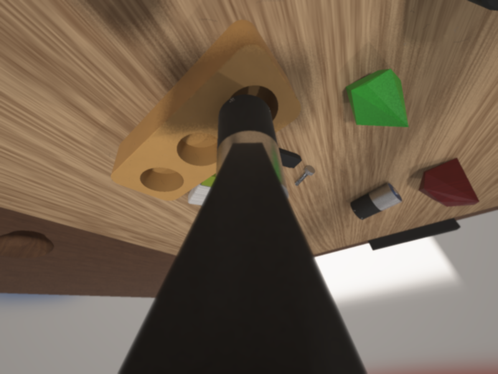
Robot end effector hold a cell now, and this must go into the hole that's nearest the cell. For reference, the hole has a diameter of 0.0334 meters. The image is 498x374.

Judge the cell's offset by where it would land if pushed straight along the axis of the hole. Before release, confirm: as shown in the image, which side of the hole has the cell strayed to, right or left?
Left

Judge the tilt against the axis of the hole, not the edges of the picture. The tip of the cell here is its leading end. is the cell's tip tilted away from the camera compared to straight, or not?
yes

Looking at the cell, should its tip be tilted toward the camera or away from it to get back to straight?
toward

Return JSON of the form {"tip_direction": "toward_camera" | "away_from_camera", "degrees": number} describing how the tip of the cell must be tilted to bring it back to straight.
{"tip_direction": "toward_camera", "degrees": 4}

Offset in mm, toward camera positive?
-2.2 mm

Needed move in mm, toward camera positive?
2.2 mm

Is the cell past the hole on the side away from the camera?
Yes

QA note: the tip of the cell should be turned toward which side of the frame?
Left

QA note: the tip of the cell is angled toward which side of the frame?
Right
